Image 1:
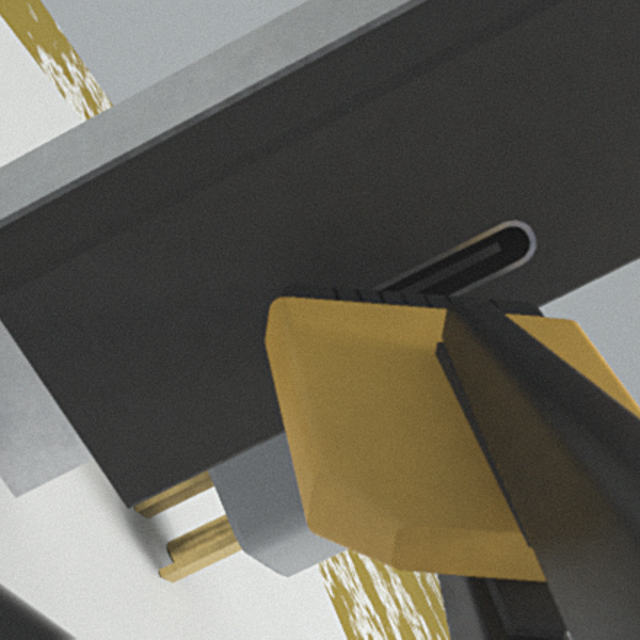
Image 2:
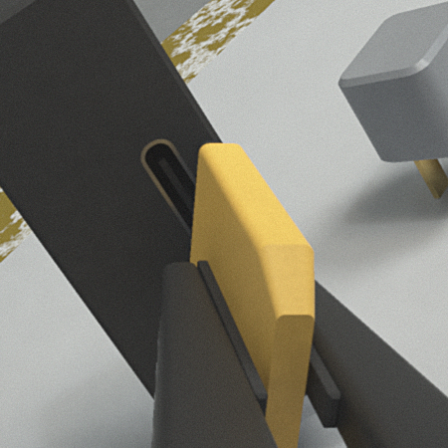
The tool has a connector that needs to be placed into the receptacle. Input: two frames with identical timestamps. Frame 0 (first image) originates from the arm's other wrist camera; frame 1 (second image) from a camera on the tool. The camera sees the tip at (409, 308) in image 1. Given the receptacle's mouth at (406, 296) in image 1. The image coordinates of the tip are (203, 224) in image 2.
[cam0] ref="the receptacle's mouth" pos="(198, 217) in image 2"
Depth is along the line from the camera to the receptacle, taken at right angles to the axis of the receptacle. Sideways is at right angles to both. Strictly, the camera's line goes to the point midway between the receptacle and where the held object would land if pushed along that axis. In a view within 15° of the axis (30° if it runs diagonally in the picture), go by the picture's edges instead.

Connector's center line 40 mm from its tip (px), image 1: (500, 499)
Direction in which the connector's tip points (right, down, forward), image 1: [0.00, -0.35, 0.94]
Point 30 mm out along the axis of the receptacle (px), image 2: (250, 295)
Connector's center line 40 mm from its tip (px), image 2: (266, 355)
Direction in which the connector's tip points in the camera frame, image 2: [0.00, -0.35, 0.94]
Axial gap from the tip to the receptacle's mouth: 2.7 mm
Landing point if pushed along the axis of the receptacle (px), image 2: (199, 218)
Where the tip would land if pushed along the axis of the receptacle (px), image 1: (403, 298)

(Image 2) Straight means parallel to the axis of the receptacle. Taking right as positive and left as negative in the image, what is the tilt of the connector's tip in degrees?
2°

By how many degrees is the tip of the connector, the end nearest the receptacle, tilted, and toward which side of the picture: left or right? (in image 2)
2° to the right

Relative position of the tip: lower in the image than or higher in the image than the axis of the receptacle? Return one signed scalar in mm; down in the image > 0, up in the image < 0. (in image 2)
0.3

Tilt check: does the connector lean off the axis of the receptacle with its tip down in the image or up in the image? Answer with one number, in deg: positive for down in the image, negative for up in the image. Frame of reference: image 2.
-3

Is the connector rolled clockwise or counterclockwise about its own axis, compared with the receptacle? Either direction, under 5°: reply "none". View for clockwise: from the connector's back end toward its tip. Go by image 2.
Clockwise
